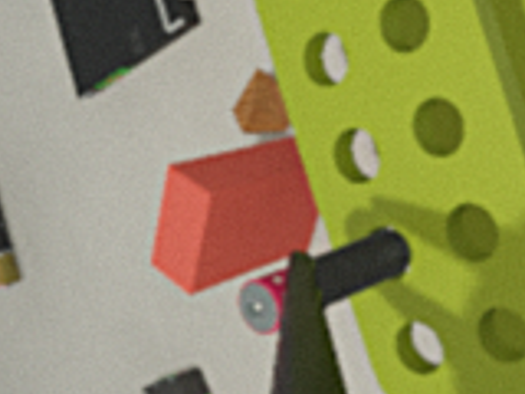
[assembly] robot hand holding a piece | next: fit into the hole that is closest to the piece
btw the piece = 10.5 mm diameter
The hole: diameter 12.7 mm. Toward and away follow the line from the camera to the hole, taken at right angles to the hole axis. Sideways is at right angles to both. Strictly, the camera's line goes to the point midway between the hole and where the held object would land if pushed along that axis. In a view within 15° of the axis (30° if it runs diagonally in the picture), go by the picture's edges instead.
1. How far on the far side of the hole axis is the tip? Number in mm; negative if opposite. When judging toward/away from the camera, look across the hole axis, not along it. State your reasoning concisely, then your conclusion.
Tip at [392, 251], hole at [387, 253]
Gap along the axis ≈ 0.3 mm
Pushed straight in, it lands at [393, 251]
Its miss has a component of 6.7 px toward the camera
Scale that way ≈ 3.56 px/mm
Offset = 6.7 / 3.56 = 1.9 mm
Final answer: -1.9

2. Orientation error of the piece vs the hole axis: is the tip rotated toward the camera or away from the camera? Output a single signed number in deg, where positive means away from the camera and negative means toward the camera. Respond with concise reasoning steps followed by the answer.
If it were straight, the piece would be seen about 38° from end-on
It's seen about 37° from end-on
Its back end leans 38 - 37 = 1° toward the camera, so its tip points away from the camera
Final answer: 1

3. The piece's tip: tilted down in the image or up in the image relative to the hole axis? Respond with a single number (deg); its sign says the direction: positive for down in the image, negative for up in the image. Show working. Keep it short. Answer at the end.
Tip at [392, 251]
30 mm back along its center line: [306, 287]
If it were straight, that would be at [305, 290]
The difference has a component of 2.3 px up in the image
At about 5.2 px/mm, that's 2.3 / 5.2 = 0.4 mm
Its back end leans asin(0.4 / 30) = 1° that way, so its tip points down in the image
Final answer: 1
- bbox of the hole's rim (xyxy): [364, 226, 411, 281]
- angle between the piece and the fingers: 42 degrees
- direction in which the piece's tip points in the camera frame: [0.56, -0.18, 0.81]
